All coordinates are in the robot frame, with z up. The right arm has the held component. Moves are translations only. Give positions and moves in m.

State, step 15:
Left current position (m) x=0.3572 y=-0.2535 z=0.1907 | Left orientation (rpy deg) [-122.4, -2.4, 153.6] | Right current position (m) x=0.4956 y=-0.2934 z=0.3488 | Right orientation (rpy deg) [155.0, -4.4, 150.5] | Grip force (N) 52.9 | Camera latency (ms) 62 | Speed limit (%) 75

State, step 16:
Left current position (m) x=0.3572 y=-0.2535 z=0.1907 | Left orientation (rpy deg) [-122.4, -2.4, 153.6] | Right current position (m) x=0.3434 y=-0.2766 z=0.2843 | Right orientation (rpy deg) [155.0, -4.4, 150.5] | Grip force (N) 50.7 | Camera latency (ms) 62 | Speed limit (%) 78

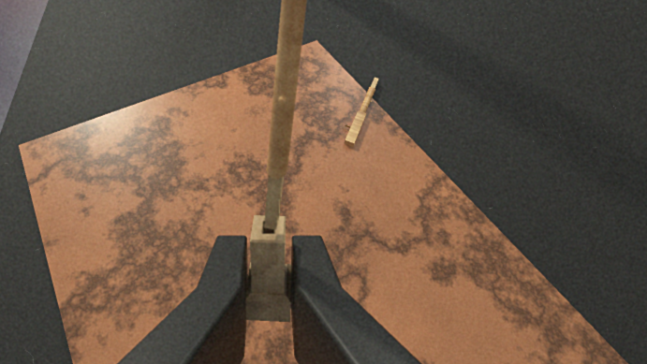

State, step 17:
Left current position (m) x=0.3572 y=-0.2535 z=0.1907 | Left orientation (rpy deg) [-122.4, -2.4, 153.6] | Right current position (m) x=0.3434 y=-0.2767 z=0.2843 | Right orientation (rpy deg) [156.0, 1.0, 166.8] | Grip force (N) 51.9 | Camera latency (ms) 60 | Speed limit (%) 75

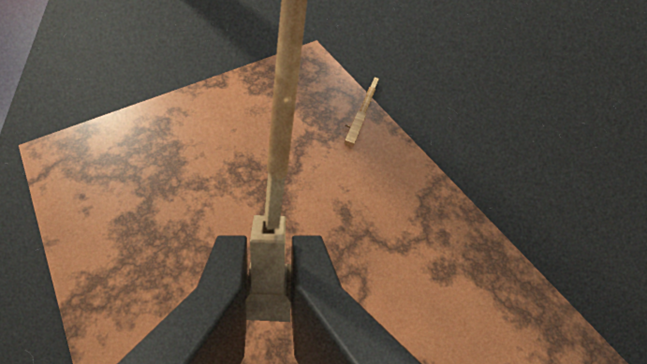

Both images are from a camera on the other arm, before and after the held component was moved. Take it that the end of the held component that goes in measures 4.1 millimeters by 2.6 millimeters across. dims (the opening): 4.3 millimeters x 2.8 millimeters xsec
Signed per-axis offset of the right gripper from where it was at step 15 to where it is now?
x=-0.1522 y=0.0167 z=-0.0645

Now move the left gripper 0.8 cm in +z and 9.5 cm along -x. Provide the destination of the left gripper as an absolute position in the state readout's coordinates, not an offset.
x=0.2622 y=-0.2535 z=0.1987
